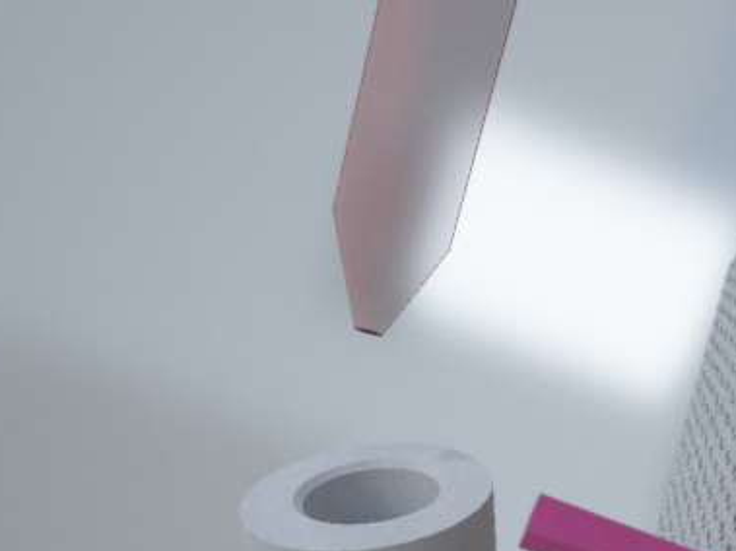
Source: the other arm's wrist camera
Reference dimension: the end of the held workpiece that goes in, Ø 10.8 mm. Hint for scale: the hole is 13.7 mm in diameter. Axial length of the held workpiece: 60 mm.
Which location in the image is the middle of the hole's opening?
[372, 488]

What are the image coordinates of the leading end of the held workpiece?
[368, 331]

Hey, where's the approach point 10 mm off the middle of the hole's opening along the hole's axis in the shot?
[360, 396]

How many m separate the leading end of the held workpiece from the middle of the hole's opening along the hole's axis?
0.0162 m

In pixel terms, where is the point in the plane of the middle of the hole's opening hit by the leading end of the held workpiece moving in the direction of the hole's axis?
[387, 483]

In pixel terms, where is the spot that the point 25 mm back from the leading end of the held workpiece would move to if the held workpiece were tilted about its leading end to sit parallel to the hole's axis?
[331, 24]

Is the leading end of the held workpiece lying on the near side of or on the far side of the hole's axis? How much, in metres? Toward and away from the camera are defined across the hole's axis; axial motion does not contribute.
far side, 0.0006 m

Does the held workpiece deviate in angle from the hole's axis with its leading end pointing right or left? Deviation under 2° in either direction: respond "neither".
left

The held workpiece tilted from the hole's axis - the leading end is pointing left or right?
left

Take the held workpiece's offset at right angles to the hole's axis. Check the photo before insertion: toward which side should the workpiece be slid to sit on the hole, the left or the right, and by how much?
The left, 1.5 mm

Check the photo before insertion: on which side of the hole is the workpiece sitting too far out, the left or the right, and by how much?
The right, 1.5 mm

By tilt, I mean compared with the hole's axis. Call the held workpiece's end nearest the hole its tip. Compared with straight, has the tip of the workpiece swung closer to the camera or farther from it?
closer

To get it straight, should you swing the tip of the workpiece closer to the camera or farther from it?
farther
